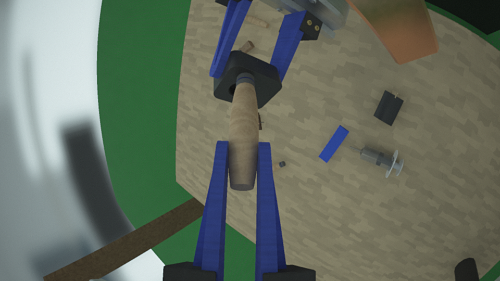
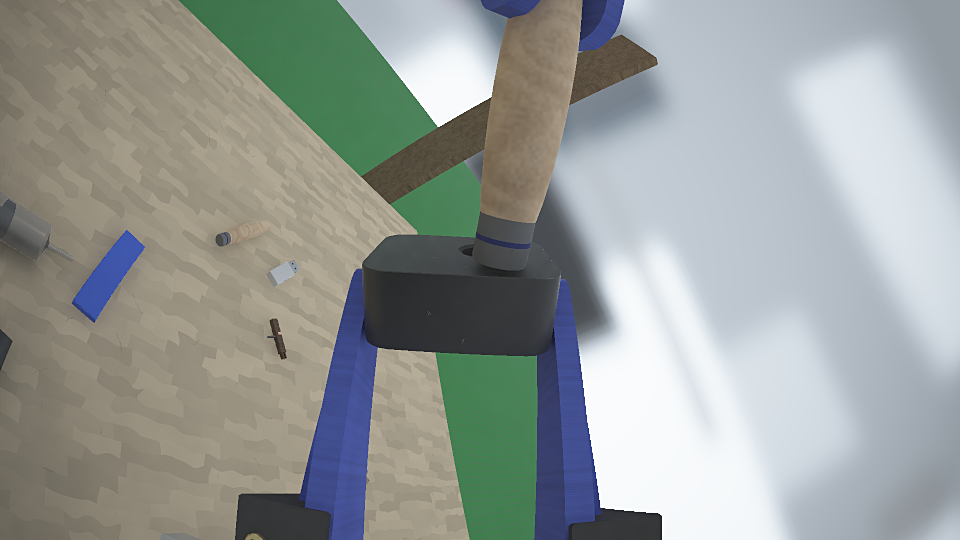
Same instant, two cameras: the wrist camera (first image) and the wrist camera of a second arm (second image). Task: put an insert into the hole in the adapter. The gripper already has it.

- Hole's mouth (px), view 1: (238, 90)
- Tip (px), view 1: (245, 79)
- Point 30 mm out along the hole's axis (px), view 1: (242, 129)
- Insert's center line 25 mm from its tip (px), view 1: (244, 110)
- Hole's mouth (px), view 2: (487, 251)
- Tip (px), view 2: (498, 262)
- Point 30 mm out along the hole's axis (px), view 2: (496, 115)
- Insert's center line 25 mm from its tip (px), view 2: (523, 134)
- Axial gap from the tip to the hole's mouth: 0.8 mm
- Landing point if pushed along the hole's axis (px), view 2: (498, 265)
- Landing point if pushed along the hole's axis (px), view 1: (245, 78)
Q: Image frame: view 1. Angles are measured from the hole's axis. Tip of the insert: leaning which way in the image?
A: Right
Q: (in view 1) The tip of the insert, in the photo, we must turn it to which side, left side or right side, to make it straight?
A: left
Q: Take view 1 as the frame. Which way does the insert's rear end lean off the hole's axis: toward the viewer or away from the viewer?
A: Toward
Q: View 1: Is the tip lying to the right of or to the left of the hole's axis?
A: Right
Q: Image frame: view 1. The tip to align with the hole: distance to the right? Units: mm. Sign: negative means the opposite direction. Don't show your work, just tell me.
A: -5.1
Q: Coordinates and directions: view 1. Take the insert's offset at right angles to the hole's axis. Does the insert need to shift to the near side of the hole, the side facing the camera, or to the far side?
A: far
